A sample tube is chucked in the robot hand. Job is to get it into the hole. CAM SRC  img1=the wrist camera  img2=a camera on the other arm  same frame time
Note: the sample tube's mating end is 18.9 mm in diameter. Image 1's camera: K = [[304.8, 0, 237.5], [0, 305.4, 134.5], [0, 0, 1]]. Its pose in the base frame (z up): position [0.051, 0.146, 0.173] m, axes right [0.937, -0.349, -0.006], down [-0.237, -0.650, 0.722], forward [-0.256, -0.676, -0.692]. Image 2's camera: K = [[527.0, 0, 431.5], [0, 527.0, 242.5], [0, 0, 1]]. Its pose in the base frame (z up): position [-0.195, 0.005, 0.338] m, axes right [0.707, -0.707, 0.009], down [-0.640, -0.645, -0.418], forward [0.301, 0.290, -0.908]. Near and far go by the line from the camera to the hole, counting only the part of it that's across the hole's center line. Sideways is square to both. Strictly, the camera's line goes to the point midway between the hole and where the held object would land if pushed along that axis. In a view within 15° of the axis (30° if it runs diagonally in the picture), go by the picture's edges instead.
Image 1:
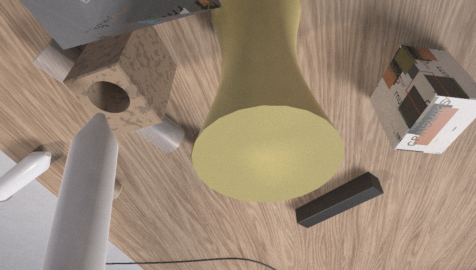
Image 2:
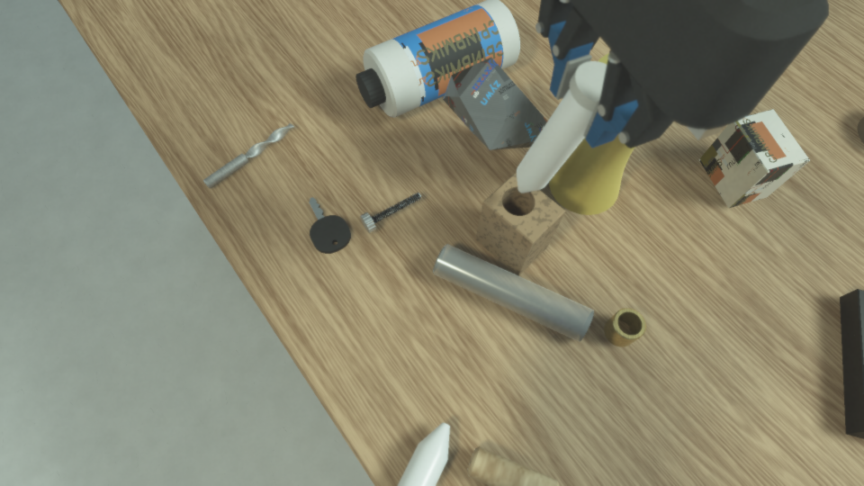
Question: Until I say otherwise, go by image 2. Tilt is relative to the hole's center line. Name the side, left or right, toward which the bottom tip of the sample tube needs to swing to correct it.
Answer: right
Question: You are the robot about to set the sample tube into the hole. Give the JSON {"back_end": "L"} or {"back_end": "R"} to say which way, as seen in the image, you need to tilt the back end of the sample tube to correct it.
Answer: {"back_end": "L"}
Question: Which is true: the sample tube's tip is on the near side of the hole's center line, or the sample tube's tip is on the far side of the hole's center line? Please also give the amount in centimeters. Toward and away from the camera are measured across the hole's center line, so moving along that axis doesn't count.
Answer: 0.0 cm
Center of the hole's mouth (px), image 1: (109, 97)
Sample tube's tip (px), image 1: (100, 116)
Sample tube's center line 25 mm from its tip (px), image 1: (92, 160)
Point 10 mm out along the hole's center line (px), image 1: (102, 111)
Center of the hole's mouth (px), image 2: (518, 201)
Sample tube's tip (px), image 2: (521, 189)
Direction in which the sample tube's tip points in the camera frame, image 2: [-0.19, 0.38, 0.90]
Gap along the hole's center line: 1.4 cm
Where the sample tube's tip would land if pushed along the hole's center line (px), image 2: (518, 200)
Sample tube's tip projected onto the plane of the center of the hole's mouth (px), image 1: (108, 97)
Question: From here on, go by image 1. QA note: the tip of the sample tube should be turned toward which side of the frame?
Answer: Right
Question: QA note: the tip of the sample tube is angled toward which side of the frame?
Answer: Left
